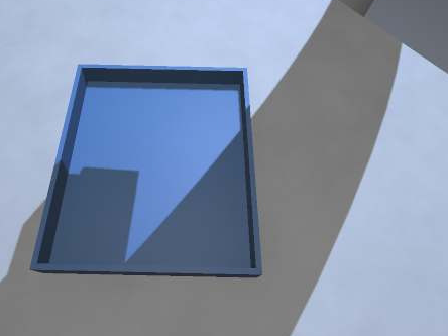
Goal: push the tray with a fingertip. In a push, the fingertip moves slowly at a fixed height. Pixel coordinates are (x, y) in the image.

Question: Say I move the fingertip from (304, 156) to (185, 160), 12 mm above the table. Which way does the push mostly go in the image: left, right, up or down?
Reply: left

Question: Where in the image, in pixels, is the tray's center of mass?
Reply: (157, 161)

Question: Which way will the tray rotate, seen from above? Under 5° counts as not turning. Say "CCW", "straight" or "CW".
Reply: straight
